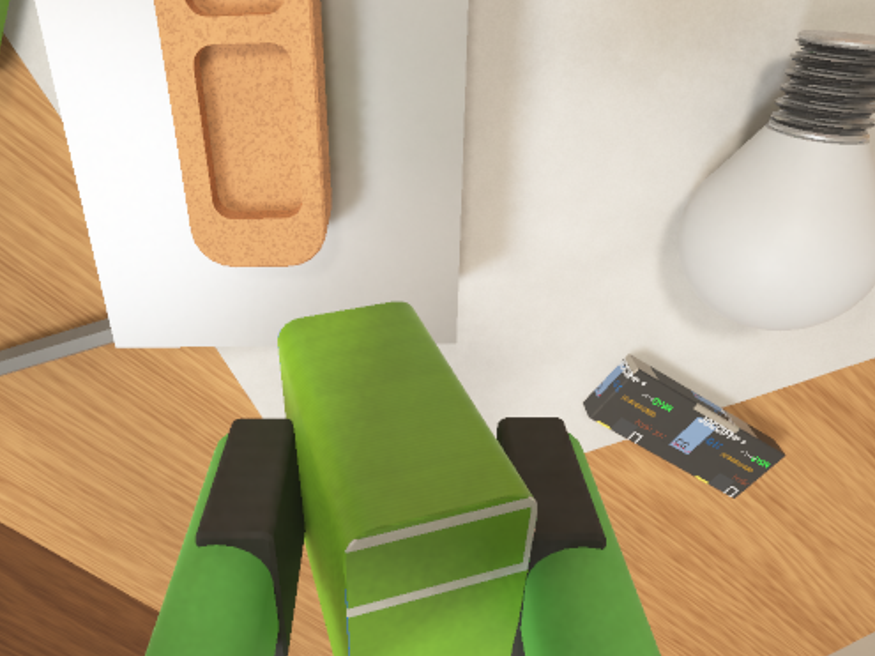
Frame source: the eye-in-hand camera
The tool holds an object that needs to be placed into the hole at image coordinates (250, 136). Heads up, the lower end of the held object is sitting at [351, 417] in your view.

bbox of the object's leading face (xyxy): [274, 296, 416, 520]
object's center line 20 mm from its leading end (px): [392, 520]
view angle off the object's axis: 44 degrees
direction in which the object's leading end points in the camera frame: [-0.26, -0.52, 0.81]
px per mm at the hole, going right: 4.2
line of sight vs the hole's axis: 18 degrees
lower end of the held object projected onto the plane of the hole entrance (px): [366, 220]

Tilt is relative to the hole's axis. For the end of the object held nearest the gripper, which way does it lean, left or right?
right

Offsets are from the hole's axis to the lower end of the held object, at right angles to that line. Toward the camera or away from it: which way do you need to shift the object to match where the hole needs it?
Toward

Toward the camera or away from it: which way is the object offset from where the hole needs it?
Away

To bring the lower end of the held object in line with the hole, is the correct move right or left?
left

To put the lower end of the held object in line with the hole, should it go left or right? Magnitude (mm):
34.1 mm left

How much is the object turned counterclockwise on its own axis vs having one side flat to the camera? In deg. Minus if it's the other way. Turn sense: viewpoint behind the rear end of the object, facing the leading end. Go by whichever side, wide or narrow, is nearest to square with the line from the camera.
-14
